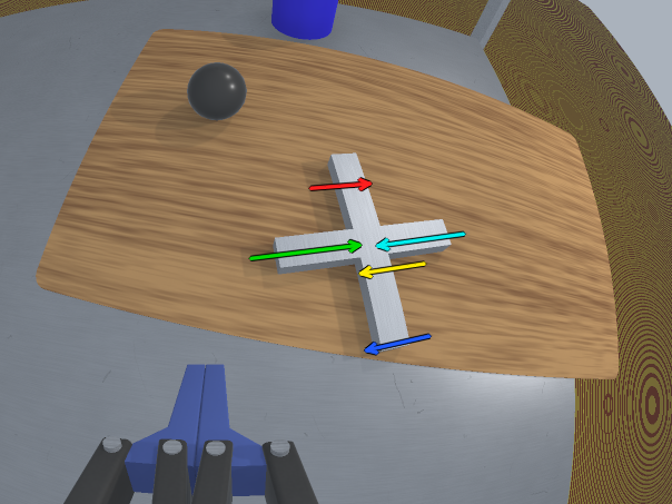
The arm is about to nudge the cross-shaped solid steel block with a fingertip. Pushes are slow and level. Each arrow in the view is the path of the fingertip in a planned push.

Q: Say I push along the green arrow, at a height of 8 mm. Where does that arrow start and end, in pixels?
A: From (251, 258) to (359, 245)

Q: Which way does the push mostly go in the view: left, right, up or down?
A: right

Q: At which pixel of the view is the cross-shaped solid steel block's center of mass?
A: (367, 245)

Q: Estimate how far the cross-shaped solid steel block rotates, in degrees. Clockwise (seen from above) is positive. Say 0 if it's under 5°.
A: 0
